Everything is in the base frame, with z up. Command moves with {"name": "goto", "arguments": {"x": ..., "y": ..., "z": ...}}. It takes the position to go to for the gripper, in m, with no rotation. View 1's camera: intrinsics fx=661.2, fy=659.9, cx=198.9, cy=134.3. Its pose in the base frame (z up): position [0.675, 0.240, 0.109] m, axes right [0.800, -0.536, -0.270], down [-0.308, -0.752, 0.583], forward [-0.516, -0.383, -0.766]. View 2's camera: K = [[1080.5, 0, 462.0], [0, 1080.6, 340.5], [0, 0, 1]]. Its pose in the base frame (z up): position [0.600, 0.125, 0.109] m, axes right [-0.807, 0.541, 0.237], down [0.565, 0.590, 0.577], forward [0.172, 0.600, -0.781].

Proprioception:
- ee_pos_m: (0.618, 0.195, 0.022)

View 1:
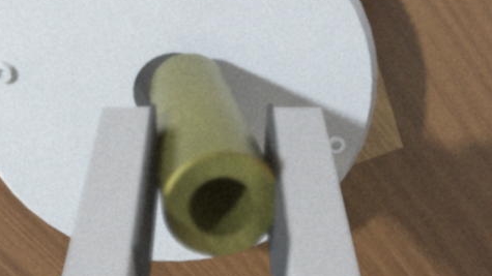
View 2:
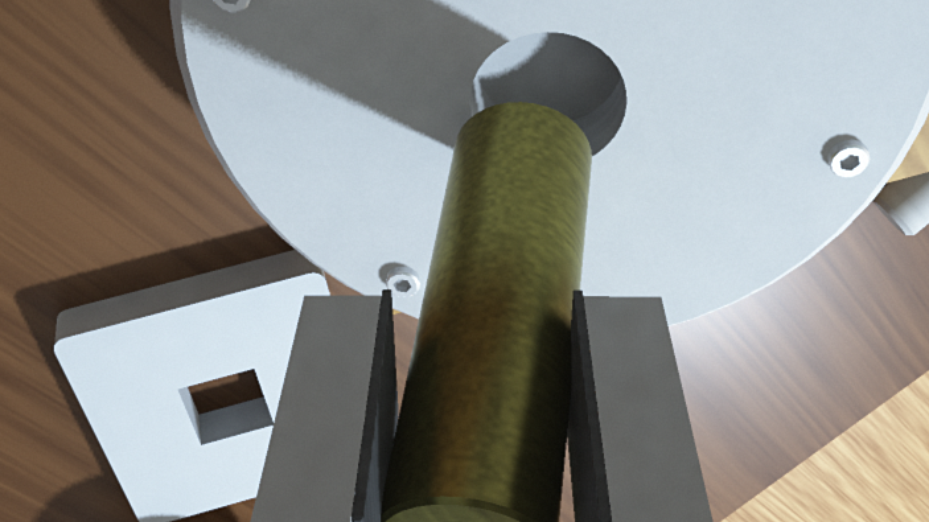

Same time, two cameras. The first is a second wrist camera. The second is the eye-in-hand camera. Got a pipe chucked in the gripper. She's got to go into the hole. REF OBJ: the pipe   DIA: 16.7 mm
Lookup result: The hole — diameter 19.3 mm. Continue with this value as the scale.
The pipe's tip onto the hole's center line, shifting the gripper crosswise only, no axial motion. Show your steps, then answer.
Now at (0.618, 0.195, 0.022)
Move by (-0.004, -0.001, 0.001)
x: 0.618 - 0.004 = 0.614
y: 0.195 - 0.001 = 0.194
z: 0.022 + 0.001 = 0.023
Final answer: {"name": "goto", "arguments": {"x": 0.614, "y": 0.194, "z": 0.023}}
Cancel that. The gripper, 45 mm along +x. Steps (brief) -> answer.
Now at (0.618, 0.195, 0.022)
Move by (0.045, 0.000, 0.000)
x: 0.618 + 0.045 = 0.663
y: 0.195 + 0.000 = 0.195
z: 0.022 + 0.000 = 0.022
Final answer: {"name": "goto", "arguments": {"x": 0.663, "y": 0.195, "z": 0.022}}
